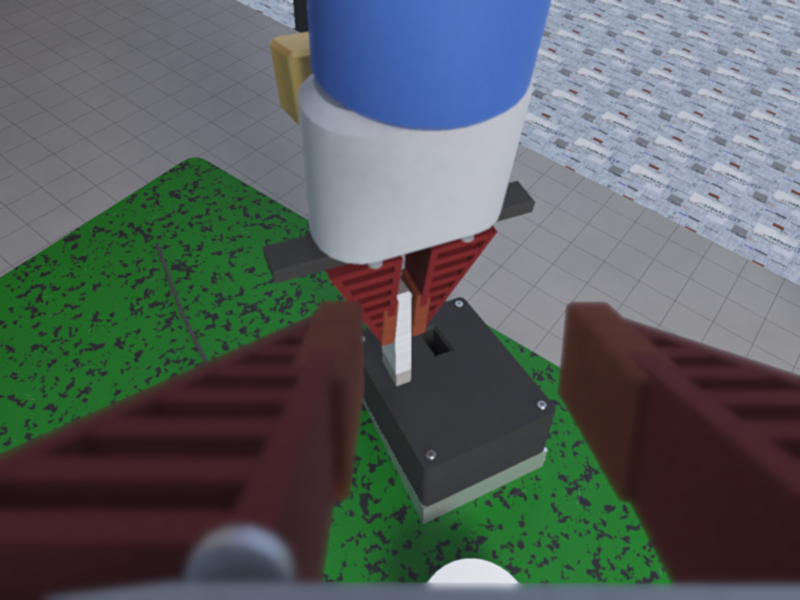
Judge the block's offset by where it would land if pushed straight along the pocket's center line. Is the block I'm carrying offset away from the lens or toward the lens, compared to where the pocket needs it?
It's offset toward the lens.

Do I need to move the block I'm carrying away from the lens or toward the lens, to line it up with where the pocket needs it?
I need to move it away from the lens.

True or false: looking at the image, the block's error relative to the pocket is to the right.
False

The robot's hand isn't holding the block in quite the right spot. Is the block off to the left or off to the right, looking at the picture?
It's off to the left.
